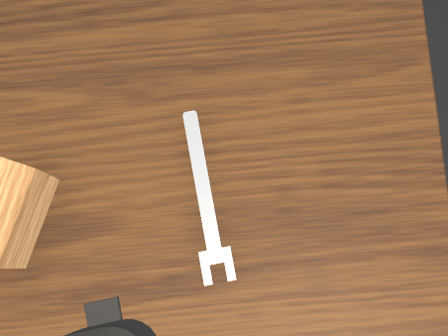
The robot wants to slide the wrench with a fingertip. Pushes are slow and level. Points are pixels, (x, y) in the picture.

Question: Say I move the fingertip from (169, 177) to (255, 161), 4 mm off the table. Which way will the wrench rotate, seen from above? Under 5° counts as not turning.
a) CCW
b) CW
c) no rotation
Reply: b

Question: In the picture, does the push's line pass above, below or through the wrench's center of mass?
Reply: Above it

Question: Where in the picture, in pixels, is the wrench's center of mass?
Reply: (206, 203)

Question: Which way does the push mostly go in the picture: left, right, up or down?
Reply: right
